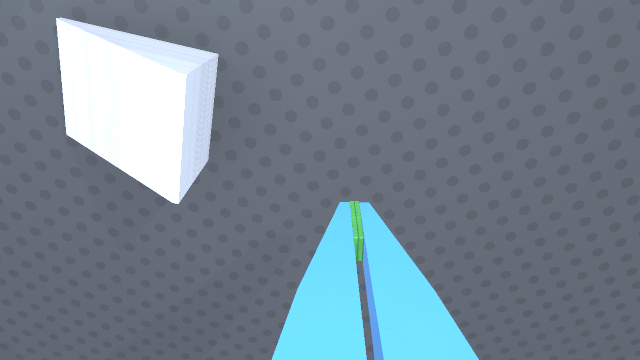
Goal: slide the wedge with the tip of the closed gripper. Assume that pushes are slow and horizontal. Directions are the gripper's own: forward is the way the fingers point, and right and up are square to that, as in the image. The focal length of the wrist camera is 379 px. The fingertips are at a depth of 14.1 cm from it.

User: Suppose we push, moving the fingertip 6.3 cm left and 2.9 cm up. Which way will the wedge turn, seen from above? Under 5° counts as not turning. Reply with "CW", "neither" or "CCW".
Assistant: neither
